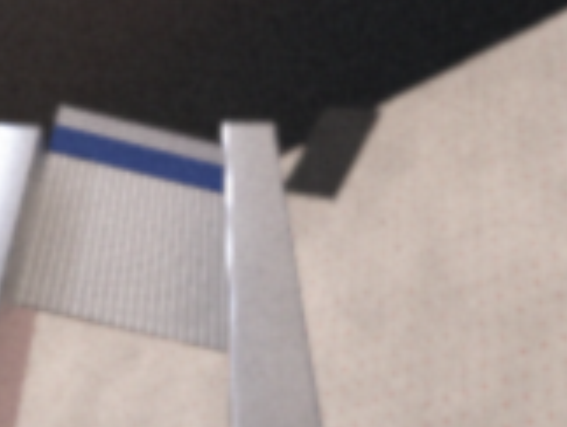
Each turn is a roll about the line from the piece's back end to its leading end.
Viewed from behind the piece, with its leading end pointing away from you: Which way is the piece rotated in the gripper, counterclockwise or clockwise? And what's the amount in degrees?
Clockwise, 18 degrees
